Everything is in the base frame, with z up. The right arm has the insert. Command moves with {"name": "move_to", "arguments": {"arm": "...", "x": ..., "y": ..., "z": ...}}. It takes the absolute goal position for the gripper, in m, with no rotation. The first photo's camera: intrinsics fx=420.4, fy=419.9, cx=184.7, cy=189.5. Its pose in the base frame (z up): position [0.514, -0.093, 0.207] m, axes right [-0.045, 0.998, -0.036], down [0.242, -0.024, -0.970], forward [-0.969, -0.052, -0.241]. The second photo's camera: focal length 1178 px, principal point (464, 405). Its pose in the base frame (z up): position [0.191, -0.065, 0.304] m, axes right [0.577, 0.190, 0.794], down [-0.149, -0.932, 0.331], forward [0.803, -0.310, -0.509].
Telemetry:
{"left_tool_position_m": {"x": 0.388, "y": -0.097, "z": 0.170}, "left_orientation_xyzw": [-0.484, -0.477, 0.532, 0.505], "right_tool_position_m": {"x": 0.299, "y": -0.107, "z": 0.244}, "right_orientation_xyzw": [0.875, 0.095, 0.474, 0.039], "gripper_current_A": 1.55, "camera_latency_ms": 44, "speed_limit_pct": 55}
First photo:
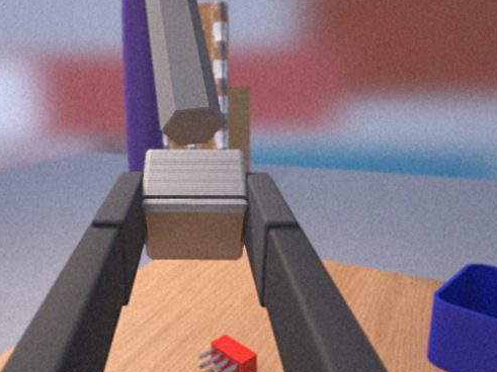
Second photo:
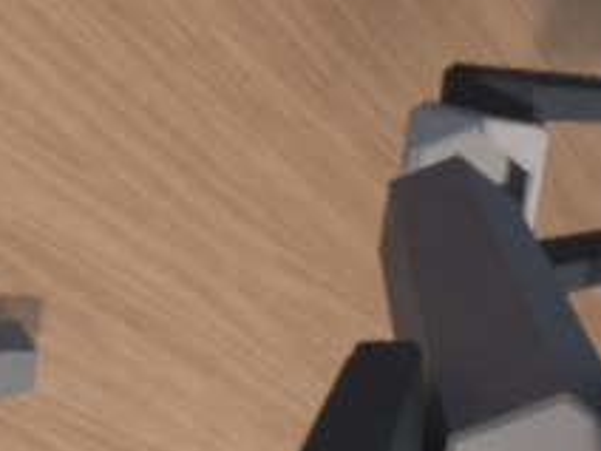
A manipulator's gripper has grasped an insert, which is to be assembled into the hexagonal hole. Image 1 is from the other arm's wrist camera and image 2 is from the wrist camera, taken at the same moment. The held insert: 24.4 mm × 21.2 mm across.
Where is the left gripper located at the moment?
{"x": 0.388, "y": -0.097, "z": 0.170}

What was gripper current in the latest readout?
1.55 A
